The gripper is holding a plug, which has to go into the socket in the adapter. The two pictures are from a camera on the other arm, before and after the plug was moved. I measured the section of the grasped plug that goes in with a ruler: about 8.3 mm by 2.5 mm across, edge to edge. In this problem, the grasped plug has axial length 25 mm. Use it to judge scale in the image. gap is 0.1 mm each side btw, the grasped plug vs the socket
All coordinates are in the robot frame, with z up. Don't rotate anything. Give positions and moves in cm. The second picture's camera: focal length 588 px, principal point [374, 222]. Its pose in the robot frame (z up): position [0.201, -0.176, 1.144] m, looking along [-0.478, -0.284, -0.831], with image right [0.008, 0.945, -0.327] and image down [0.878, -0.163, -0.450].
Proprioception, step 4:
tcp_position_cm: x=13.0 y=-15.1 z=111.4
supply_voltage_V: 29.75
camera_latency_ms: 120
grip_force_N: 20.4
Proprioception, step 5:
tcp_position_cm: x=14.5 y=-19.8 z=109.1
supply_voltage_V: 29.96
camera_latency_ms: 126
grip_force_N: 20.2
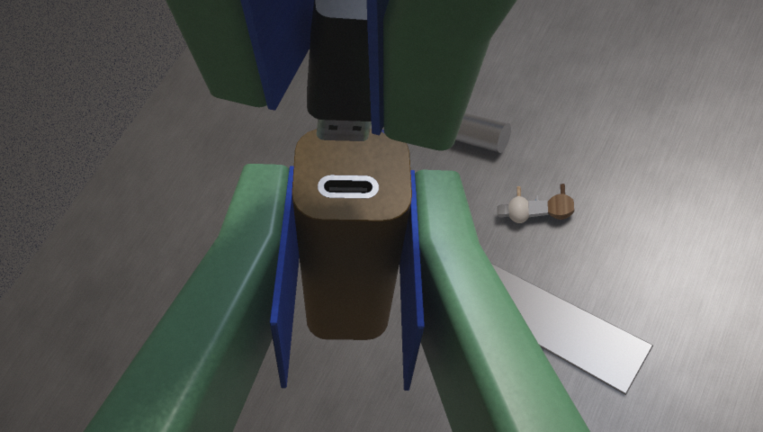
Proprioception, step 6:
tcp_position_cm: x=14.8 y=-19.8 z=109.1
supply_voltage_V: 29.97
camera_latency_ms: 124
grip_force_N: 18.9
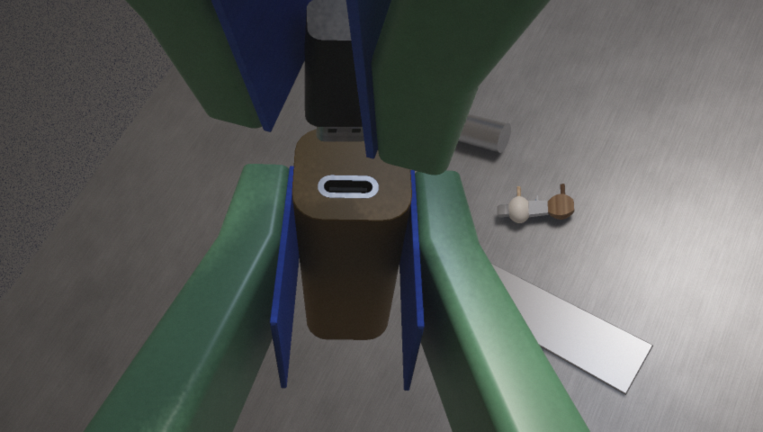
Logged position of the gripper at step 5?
x=14.5 y=-19.8 z=109.1
